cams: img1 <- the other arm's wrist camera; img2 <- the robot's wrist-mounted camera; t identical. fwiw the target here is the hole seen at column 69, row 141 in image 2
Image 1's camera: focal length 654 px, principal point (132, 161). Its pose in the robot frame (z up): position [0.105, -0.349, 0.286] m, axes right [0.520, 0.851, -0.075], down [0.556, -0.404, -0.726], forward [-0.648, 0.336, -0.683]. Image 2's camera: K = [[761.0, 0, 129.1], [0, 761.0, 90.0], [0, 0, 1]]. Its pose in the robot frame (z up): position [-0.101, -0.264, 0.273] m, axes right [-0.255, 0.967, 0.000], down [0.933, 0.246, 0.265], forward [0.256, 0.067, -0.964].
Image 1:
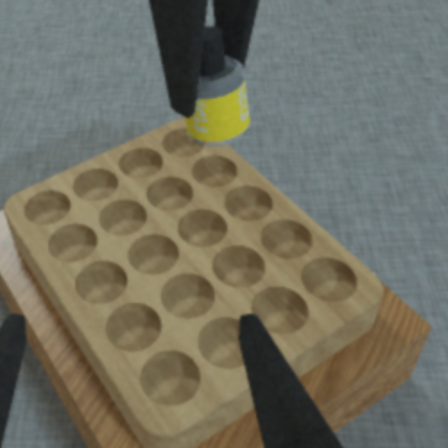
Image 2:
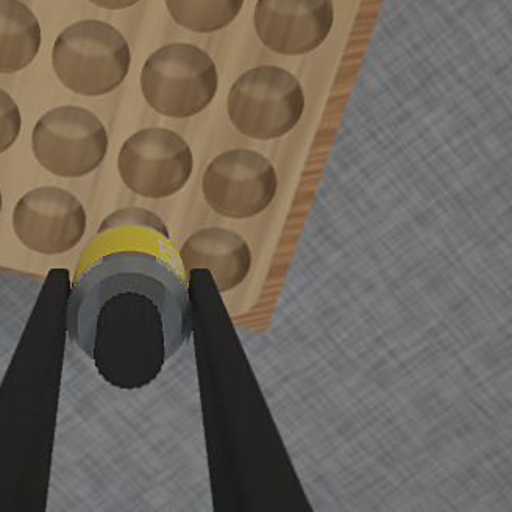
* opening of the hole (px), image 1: (187, 295)
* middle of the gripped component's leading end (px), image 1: (219, 132)
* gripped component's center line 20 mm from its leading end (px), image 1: (211, 81)
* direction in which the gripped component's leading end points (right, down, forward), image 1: [0.21, 0.79, 0.58]
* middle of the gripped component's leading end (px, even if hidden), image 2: (129, 273)
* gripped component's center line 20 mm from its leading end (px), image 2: (129, 311)
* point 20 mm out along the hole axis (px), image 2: (63, 166)
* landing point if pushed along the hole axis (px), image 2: (129, 144)
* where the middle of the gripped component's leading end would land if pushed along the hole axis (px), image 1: (216, 269)
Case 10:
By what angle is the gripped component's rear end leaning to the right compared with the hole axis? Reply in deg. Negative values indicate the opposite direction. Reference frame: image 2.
-1
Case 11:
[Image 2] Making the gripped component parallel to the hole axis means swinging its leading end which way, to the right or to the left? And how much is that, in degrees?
left, 1°
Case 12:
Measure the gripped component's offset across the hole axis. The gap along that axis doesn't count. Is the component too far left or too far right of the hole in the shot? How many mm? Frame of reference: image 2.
Right, 17.6 mm
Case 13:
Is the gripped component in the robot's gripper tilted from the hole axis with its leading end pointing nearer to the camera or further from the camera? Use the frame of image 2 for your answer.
further
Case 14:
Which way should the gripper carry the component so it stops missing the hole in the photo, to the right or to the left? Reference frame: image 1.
It should carry it to the left.
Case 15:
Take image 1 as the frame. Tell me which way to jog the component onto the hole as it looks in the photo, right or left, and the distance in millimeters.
Left, 11.8 millimeters
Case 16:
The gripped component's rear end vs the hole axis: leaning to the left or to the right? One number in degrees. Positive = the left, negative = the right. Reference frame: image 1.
8
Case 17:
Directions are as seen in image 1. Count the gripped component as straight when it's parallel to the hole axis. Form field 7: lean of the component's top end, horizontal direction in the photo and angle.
Left, 8°
